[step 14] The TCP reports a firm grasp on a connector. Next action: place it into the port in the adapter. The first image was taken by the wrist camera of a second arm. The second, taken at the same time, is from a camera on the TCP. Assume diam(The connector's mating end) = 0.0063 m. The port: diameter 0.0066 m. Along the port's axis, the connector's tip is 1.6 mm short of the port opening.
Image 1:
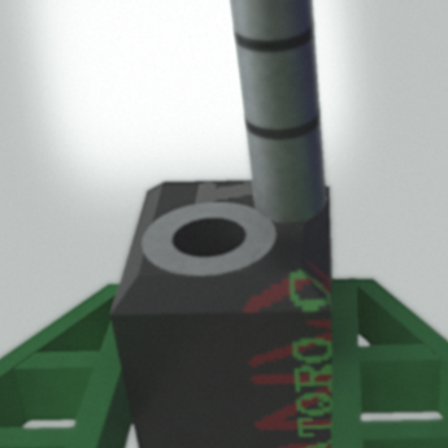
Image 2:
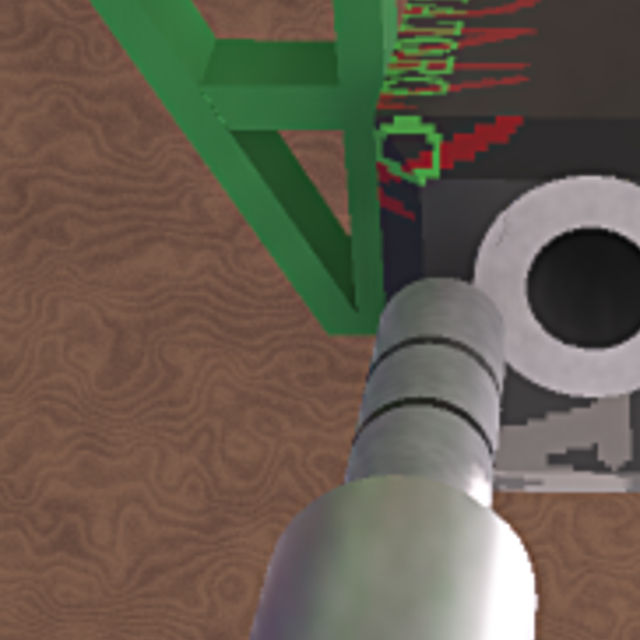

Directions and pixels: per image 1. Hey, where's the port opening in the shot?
x=209, y=237
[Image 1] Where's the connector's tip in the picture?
x=291, y=209
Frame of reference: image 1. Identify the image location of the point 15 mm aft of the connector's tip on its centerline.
x=276, y=51
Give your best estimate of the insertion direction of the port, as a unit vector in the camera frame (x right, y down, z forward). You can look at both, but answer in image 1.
[0.02, 0.79, 0.62]
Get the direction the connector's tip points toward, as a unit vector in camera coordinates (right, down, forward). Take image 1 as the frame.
[0.04, 0.74, 0.67]
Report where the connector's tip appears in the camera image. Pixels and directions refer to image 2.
x=443, y=332
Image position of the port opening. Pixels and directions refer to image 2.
x=591, y=289
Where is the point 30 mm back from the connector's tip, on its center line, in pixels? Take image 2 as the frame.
x=400, y=599
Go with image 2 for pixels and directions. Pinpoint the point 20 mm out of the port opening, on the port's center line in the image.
x=576, y=475
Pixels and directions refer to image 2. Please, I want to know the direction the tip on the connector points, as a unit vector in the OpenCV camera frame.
[-0.01, -0.49, 0.87]
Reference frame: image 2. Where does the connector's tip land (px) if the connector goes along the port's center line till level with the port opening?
x=446, y=319
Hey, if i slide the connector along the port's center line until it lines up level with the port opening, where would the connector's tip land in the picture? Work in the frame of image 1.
x=292, y=225
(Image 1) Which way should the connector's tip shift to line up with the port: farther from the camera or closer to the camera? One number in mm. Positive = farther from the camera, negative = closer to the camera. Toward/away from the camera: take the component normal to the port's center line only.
-1
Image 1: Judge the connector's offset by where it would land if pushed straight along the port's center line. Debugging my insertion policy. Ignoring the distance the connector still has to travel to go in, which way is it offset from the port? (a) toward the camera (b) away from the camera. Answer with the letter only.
b
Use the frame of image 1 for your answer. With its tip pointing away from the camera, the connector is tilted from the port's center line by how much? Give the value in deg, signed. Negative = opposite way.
4
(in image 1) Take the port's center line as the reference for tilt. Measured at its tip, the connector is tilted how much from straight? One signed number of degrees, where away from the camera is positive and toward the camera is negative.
+4°
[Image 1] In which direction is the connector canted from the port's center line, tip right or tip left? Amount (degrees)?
right, 2 deg
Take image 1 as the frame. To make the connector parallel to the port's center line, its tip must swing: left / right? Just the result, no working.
left
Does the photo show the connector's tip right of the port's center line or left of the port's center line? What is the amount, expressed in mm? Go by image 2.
left, 7 mm
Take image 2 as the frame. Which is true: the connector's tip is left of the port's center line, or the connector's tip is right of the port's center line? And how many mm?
left, 7 mm
